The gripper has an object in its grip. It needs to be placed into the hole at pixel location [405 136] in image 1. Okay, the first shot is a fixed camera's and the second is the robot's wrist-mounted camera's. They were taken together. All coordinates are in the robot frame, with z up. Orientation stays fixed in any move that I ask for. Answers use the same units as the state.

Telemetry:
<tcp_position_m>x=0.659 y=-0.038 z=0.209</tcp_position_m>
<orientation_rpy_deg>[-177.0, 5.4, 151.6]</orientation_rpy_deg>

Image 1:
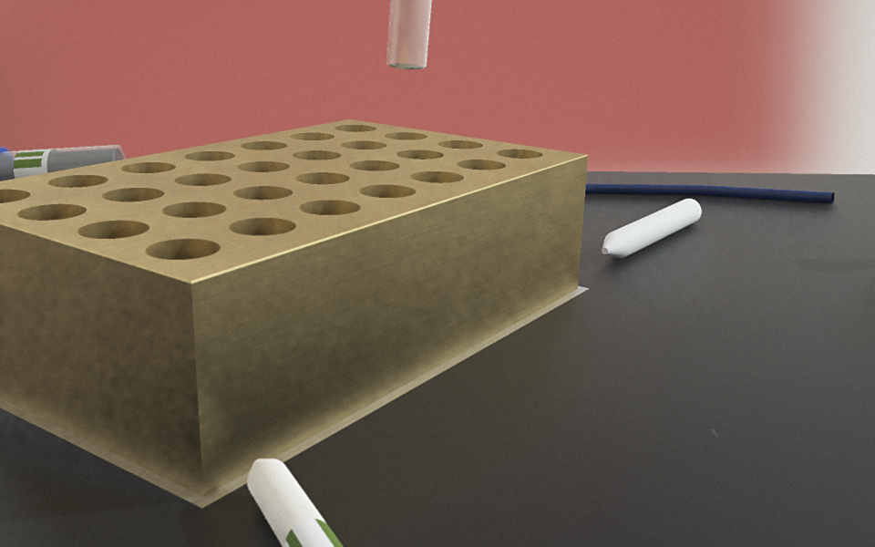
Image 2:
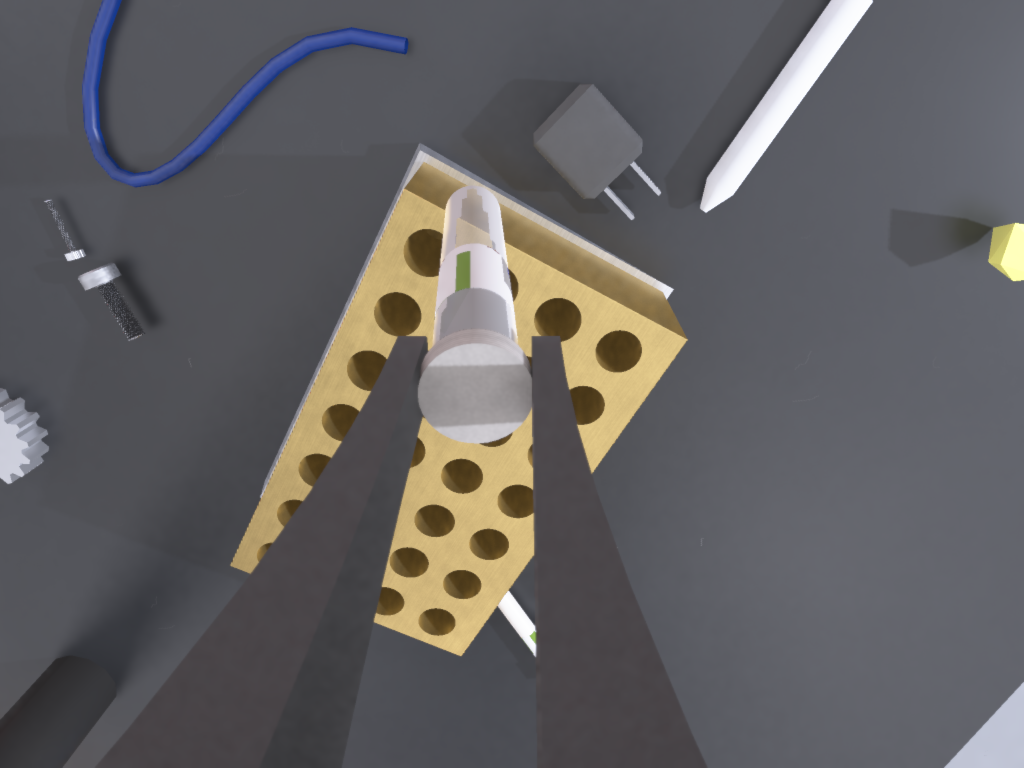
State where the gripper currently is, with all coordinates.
x=0.659 y=-0.038 z=0.209

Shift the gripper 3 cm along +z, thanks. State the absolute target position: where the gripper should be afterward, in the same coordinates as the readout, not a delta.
x=0.659 y=-0.038 z=0.239
